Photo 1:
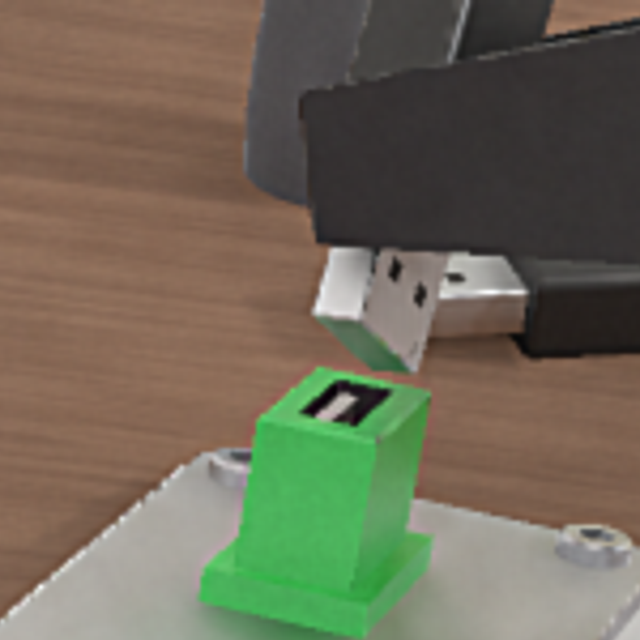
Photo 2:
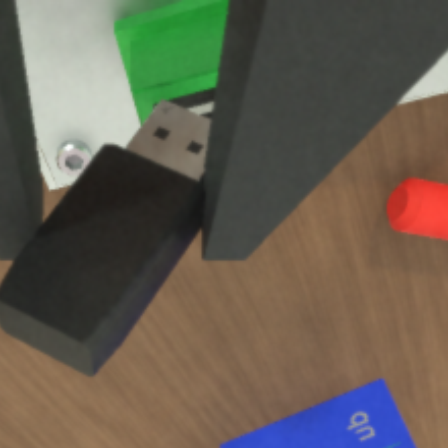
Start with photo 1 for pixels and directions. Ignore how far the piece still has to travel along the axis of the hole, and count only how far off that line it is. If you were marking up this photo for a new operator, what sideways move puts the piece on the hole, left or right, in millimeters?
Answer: Left, 1 mm
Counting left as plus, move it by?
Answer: 1 mm
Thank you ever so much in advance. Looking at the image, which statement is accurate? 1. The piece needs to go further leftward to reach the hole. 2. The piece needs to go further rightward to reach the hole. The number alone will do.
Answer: 1
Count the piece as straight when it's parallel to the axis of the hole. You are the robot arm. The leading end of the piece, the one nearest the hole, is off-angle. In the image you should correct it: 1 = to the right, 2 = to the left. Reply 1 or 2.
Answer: 1
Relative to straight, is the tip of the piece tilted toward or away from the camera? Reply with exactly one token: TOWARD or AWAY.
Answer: TOWARD
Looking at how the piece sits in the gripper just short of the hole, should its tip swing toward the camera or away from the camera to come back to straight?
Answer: Its tip should swing 33° away from the camera.
